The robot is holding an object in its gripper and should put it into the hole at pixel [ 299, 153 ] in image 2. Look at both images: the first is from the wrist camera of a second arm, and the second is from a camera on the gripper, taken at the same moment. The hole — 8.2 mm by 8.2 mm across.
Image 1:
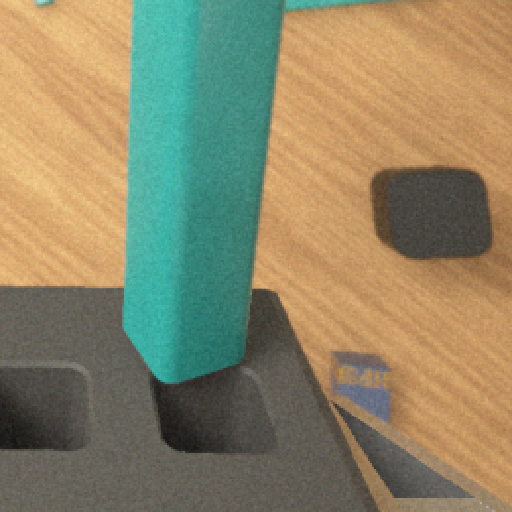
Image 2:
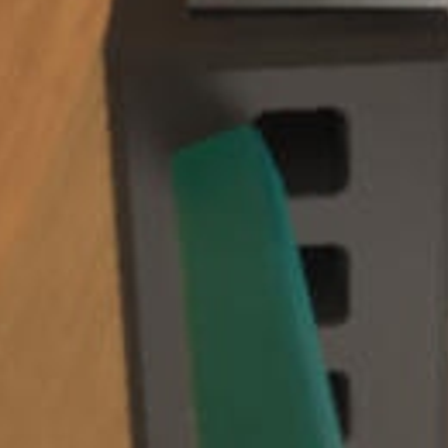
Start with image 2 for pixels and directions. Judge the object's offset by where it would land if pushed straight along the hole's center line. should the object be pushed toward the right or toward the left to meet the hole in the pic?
toward the right
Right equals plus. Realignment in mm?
6.3 mm
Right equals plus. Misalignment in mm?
-6.3 mm
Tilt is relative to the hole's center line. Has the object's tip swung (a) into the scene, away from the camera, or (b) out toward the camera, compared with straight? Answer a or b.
b
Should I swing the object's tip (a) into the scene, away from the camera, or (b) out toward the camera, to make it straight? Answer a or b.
a
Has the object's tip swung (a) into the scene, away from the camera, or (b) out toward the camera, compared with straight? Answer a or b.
b
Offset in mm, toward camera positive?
-0.9 mm
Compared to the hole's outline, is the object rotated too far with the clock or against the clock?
against
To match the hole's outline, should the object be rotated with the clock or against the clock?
with
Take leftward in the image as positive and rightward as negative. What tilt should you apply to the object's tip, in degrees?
-4°
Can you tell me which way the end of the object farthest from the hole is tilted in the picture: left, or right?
Right
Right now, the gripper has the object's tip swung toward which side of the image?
Left
